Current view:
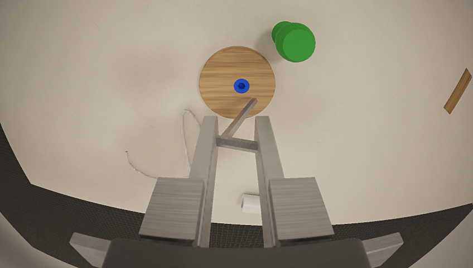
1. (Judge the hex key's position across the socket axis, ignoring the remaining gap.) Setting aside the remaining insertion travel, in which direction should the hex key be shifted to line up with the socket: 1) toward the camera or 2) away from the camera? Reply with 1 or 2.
1
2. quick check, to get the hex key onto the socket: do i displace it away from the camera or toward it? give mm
toward the camera, 10.7 mm
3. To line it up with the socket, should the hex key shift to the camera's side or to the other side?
the camera's side
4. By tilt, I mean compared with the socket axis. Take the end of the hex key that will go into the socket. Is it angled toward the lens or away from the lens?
Away from the lens
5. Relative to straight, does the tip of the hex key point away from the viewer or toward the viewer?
away
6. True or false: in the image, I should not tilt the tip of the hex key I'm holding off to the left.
False
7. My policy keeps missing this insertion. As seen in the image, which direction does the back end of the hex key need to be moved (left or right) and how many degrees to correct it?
Right, 16 degrees
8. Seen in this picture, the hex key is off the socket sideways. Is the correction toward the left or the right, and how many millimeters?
Toward the left, 10.9 mm
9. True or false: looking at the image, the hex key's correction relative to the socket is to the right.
False
